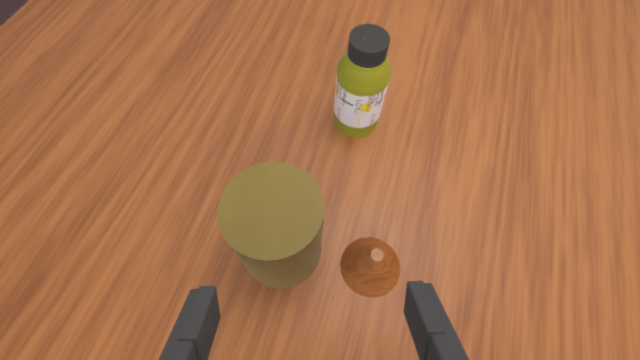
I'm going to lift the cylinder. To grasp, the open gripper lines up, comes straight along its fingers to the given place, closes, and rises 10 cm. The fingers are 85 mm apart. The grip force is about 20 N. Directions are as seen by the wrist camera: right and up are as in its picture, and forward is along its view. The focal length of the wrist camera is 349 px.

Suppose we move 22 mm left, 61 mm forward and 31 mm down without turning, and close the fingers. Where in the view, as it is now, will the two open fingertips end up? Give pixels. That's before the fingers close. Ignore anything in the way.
(212, 317) and (347, 314)

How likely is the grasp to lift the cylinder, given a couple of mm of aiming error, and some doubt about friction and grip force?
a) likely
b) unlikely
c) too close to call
b

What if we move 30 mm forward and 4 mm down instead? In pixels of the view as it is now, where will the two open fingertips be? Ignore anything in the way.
(234, 290) and (391, 286)

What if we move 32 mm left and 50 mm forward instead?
(189, 272) and (331, 269)
